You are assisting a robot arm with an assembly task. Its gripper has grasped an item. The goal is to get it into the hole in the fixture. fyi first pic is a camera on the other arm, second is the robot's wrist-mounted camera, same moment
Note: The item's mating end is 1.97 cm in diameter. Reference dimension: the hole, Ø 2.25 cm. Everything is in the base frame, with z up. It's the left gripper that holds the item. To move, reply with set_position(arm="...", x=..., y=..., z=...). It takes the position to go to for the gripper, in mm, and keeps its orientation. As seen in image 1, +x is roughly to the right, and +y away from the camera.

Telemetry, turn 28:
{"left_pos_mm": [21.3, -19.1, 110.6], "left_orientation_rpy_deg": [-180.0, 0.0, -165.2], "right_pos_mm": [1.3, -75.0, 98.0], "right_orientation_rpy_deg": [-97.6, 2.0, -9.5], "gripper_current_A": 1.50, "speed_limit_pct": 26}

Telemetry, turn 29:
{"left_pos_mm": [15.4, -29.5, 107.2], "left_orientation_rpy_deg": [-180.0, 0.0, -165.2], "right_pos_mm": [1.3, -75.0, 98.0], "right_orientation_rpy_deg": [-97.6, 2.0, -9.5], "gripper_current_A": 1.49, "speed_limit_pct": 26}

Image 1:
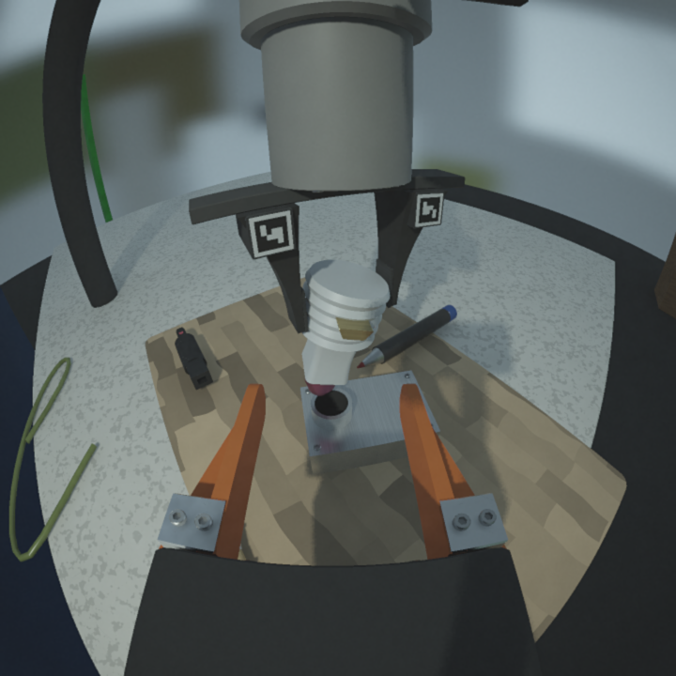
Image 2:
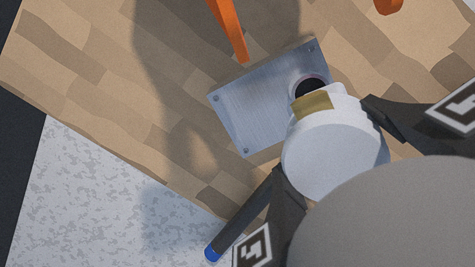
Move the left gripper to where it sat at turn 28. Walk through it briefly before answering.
Now at [15.4, -29.5, 107.2]
Move by [5.9, 10.4, 3.4]
x: 15.4 + 5.9 = 21.3
y: -29.5 + 10.4 = -19.1
z: 107.2 + 3.4 = 110.6
Final answer: set_position(arm="left", x=21.3, y=-19.1, z=110.6)
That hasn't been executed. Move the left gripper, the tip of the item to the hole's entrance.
set_position(arm="left", x=23.0, y=-33.3, z=95.8)
